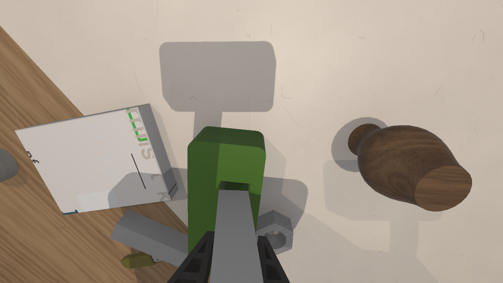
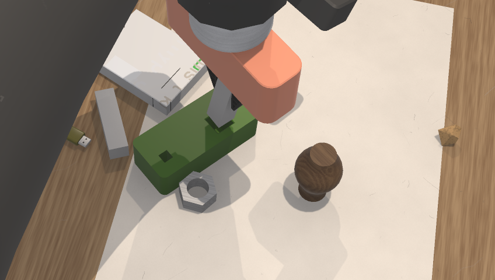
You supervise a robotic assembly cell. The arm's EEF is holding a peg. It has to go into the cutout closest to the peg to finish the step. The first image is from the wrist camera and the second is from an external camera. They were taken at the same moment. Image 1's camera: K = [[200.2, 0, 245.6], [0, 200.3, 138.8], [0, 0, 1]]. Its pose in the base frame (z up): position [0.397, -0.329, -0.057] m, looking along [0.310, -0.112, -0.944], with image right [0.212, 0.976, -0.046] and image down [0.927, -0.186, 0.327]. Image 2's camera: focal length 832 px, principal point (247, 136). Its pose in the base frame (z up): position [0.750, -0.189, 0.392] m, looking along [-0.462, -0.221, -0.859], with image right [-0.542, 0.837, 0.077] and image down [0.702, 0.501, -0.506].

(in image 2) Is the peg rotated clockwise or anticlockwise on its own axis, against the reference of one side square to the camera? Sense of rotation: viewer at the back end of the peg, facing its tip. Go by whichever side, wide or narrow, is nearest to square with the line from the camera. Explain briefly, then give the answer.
Across its tip, its midline runs from (214, 108) to (226, 123)
Square to the camera, that would run from (210, 112) to (229, 119)
So it's rolled about 35° clockwise
=> Clockwise
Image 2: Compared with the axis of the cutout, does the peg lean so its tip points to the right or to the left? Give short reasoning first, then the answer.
Tip at (220, 115)
30 mm back along its center line: (227, 96)
If it were straight, that would be at (222, 94)
The difference has a component of 4.9 px to the right
At about 1.37 px/mm, that's 4.9 / 1.37 = 3.6 mm
Its back end leans asin(3.6 / 30) = 7° that way, so its tip points to the left
=> Left
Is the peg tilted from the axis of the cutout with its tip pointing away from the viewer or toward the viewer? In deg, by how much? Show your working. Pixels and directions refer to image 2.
If it were straight, the peg would be seen about 32° from end-on
It's seen about 30° from end-on
Its back end leans 32 - 30 = 2° toward the viewer, so its tip points away from the viewer
=> Away, 2 degrees
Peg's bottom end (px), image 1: (232, 203)
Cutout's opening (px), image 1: (234, 195)
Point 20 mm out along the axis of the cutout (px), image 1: (229, 220)
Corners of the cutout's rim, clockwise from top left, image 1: (220, 181), (249, 184), (246, 208), (219, 205)
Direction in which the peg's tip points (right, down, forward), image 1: [-0.08, -0.29, 0.96]
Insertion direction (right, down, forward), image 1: [0.05, -0.33, 0.94]
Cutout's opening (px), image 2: (219, 120)
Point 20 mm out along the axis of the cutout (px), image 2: (220, 106)
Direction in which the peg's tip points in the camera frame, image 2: [-0.19, 0.45, 0.87]
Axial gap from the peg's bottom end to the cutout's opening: 7.3 mm
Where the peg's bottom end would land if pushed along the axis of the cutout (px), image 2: (219, 120)
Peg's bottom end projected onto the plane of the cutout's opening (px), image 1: (234, 194)
